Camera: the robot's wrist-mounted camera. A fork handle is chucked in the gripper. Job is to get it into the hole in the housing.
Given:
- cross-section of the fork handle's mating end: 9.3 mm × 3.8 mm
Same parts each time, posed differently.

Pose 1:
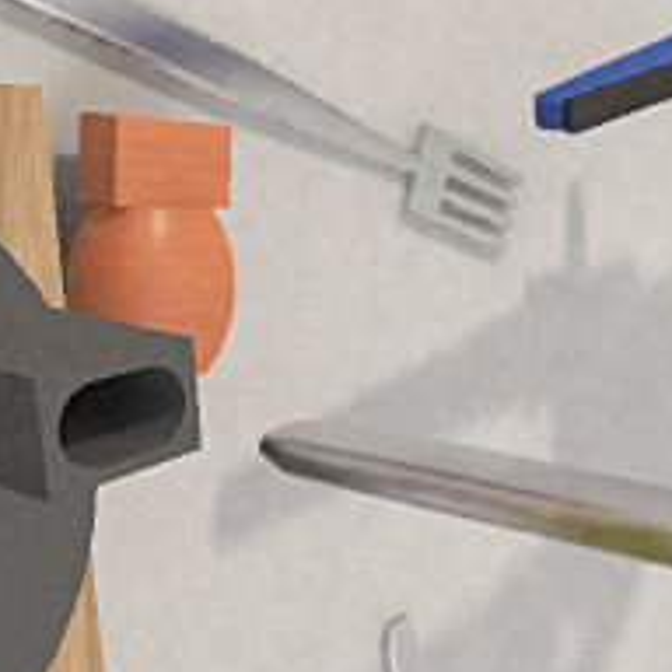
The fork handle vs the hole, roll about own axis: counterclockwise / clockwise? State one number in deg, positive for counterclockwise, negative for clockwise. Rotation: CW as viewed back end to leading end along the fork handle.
0

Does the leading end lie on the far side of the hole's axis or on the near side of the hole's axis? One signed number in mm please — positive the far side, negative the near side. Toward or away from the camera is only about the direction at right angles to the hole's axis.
9.5

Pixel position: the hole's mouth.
(124, 416)

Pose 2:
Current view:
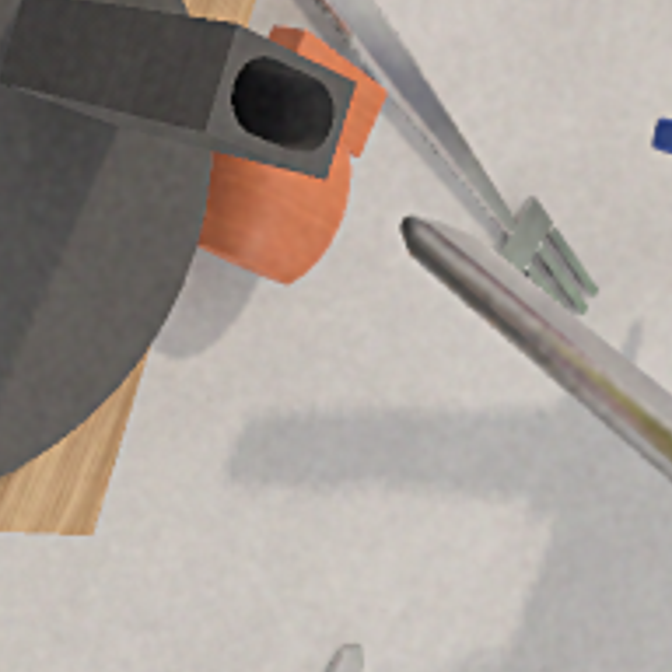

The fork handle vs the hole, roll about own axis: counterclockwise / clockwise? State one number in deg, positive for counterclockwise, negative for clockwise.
5

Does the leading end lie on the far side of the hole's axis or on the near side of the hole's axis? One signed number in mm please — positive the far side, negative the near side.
4.1

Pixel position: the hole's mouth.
(284, 106)
